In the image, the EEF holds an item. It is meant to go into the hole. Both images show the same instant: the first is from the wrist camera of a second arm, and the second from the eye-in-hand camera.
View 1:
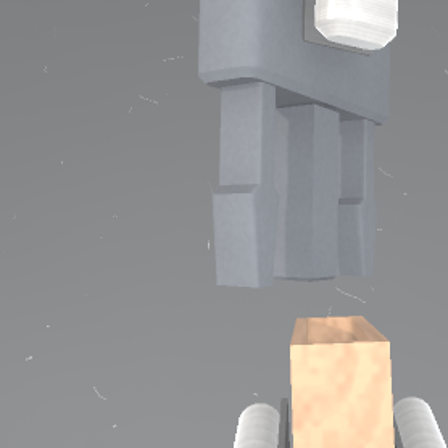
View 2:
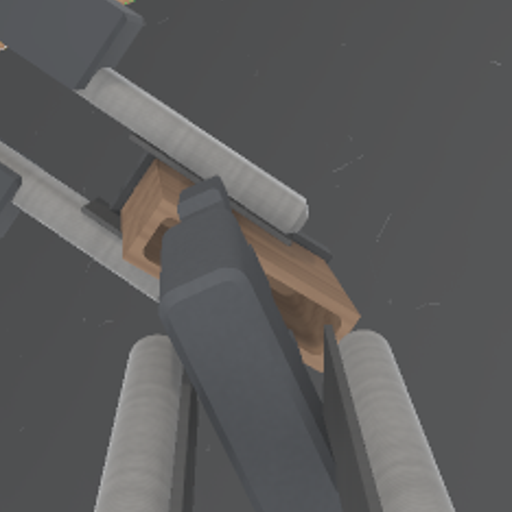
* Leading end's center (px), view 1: (304,279)
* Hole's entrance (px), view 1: (333,327)
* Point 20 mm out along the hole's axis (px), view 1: (328,192)
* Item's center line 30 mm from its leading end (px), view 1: (307,68)
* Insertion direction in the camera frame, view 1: [0.04, 0.99, -0.10]
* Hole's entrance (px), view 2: (245,288)
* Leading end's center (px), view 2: (240,270)
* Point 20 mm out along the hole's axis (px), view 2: (266,345)
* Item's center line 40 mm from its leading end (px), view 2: (267,418)
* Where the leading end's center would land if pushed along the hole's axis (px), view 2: (233,253)
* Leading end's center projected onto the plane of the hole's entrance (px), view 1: (306,331)

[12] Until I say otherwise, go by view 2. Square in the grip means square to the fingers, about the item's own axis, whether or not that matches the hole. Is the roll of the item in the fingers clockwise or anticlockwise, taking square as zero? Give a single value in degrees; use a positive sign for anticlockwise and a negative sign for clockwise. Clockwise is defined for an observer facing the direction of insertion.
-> 23

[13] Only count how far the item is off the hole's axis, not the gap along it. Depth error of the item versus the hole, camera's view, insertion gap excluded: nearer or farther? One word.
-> nearer

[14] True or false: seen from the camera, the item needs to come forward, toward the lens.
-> False

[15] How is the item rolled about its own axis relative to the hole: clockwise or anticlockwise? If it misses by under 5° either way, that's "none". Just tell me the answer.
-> Clockwise

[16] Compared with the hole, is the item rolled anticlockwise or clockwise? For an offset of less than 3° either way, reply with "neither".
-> Clockwise

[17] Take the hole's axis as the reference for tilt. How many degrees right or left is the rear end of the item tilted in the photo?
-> 4° left.

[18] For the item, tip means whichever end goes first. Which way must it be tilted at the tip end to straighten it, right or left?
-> left
